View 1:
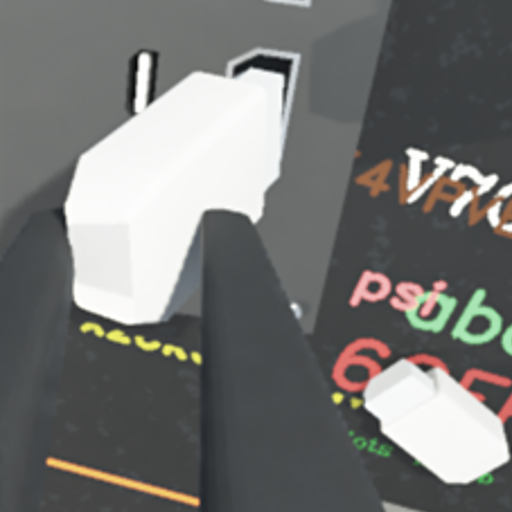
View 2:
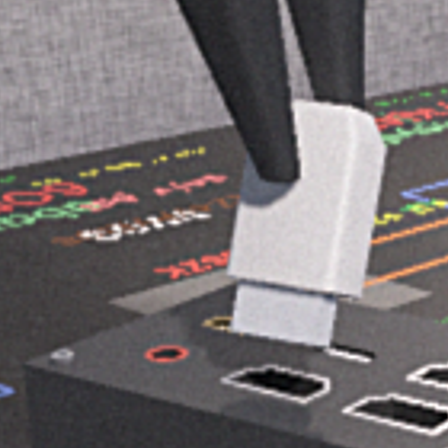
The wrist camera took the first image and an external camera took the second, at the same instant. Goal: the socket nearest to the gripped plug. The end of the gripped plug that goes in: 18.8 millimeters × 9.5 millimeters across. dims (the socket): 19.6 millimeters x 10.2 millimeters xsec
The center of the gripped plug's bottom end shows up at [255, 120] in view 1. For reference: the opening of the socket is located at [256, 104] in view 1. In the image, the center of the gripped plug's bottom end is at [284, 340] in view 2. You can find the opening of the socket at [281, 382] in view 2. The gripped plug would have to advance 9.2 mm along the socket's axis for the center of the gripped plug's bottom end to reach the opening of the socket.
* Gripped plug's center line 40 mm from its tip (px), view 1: [128, 238]
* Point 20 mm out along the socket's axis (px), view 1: [249, 159]
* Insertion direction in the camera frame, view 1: [0.10, -0.52, 0.85]
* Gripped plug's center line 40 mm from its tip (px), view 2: [318, 140]
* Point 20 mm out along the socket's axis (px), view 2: [276, 286]
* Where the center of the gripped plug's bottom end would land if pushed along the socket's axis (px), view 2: [287, 383]
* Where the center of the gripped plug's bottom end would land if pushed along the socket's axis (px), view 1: [258, 96]

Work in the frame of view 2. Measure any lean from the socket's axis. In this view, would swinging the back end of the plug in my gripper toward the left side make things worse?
No

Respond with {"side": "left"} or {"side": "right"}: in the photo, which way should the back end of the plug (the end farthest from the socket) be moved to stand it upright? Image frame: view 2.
{"side": "left"}

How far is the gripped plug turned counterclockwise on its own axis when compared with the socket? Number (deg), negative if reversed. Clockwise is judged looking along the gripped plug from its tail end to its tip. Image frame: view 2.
7

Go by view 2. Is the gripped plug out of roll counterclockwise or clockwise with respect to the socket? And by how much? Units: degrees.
Counterclockwise, 7 degrees

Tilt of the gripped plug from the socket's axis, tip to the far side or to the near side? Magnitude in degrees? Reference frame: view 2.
Near side, 19 degrees

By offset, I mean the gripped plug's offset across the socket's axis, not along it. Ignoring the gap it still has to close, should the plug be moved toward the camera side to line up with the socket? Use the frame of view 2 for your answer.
No

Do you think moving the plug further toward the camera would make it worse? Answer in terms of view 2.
Yes
